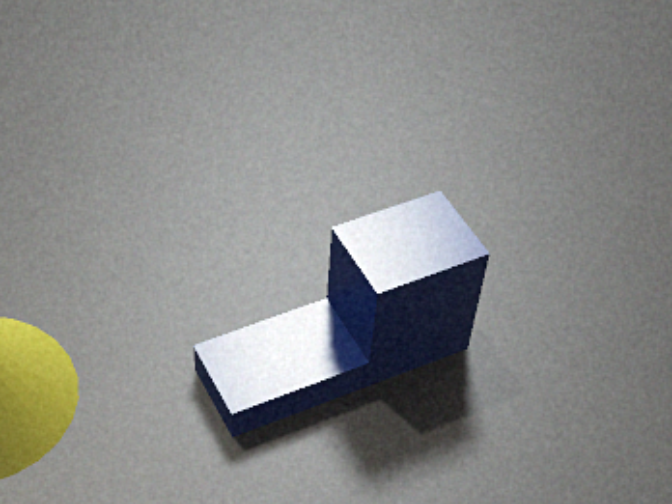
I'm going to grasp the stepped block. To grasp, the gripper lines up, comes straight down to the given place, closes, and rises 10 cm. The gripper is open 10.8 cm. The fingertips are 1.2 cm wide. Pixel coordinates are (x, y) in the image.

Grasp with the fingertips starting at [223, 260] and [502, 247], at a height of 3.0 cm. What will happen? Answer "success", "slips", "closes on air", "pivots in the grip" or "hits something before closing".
slips
